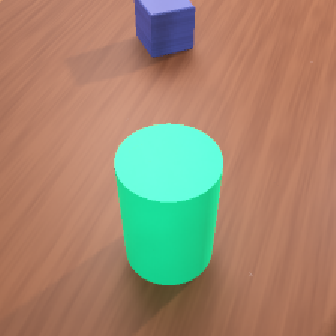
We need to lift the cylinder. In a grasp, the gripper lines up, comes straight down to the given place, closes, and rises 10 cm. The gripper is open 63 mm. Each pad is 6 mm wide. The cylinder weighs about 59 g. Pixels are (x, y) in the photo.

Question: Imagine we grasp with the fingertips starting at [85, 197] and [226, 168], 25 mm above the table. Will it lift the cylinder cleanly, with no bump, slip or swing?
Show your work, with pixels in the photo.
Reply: Way in: clear.
The fingers overlap it by 31 mm from their tips.
They meet a corner or a slope.
That's too steep for friction to hold.
Answer: No.
